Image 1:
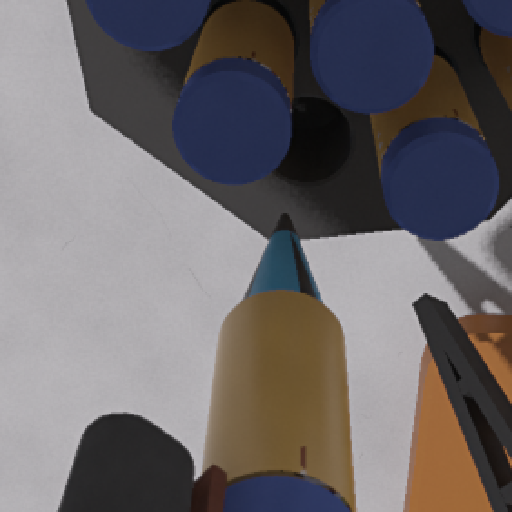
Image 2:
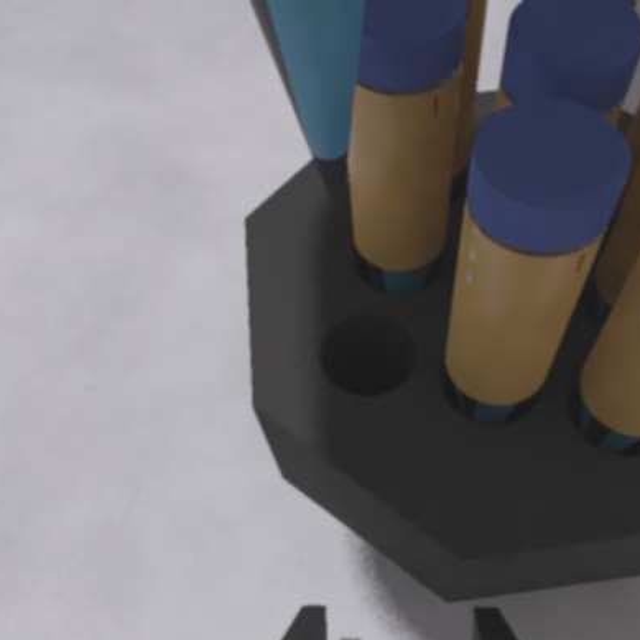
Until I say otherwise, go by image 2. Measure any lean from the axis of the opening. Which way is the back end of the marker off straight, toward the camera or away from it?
Toward the camera, by 2°.
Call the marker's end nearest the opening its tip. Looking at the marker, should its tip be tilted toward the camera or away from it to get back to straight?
toward
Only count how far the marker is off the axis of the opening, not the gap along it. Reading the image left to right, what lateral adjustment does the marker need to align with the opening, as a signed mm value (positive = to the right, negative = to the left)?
+3 mm
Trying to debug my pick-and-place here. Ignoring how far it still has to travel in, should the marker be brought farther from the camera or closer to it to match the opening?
Closer
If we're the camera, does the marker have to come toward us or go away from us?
toward us
